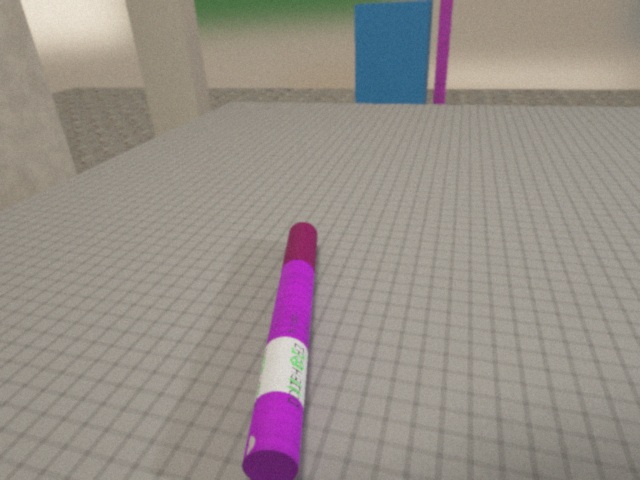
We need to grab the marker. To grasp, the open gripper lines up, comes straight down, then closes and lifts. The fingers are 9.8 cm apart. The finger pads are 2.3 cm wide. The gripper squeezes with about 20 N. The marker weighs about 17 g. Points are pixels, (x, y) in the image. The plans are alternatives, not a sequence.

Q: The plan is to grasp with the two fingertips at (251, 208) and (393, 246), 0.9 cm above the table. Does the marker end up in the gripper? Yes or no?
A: No

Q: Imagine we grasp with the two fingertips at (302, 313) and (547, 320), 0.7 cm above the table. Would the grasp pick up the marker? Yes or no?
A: No

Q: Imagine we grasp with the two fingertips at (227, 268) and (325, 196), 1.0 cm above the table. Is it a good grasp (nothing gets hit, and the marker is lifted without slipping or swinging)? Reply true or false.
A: false

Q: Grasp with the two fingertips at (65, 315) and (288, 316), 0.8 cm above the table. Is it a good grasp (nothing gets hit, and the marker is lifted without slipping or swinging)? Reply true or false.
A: false

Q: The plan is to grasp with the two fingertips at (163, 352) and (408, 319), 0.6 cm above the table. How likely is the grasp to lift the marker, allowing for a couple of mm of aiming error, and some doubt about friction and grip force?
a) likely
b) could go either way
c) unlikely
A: a

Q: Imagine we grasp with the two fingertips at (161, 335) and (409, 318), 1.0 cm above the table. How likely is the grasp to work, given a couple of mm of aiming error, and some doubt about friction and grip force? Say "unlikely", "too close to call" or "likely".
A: too close to call
